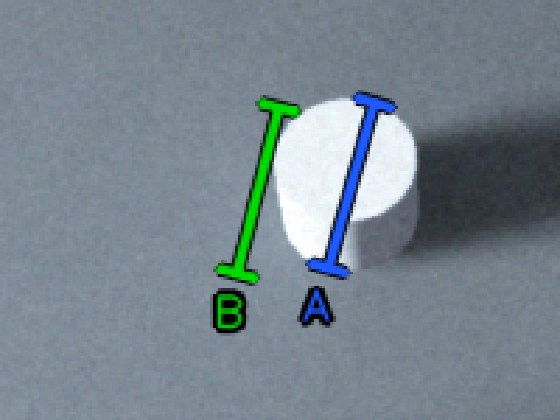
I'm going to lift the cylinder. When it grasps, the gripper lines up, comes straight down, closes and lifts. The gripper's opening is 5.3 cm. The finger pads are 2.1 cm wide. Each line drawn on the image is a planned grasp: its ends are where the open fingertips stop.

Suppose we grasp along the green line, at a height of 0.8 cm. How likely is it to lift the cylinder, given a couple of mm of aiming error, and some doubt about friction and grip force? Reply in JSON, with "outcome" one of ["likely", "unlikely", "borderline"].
{"outcome": "unlikely"}
